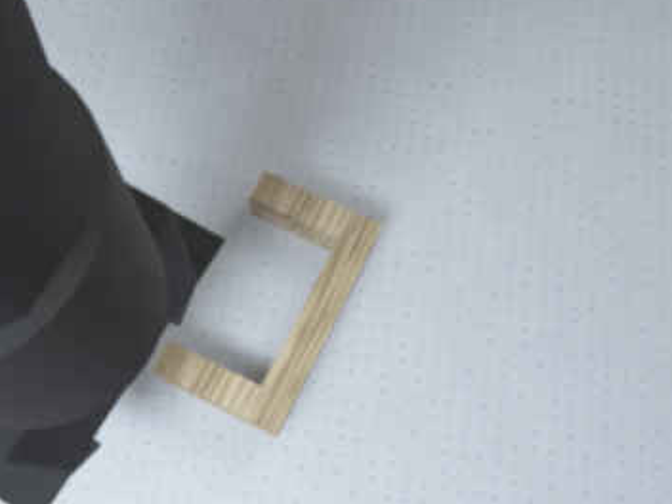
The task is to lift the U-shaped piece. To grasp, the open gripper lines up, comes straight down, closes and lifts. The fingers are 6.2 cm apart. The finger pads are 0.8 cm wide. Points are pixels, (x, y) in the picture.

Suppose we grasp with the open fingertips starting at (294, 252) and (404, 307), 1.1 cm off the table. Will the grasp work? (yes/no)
yes
